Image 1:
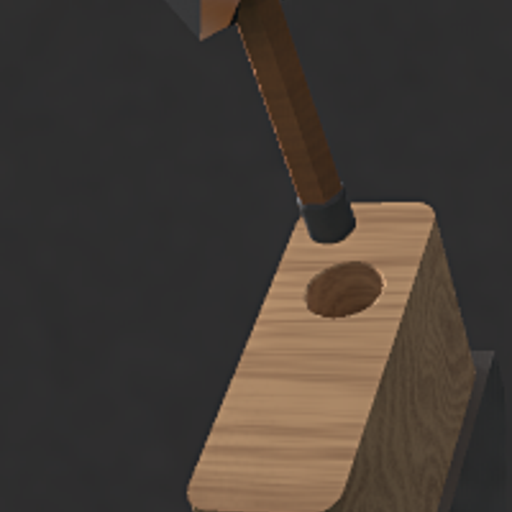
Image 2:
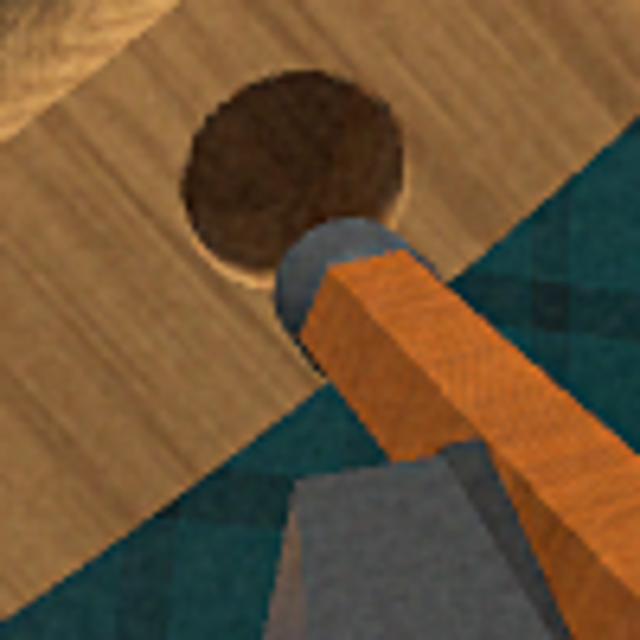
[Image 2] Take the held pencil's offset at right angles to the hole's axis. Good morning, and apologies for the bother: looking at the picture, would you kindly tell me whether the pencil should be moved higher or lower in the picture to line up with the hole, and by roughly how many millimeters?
Higher, by 3.0 mm
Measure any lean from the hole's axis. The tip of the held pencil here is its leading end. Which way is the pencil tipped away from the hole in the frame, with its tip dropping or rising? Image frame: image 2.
dropping
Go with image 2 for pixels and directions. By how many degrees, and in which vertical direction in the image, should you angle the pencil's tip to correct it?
4° up
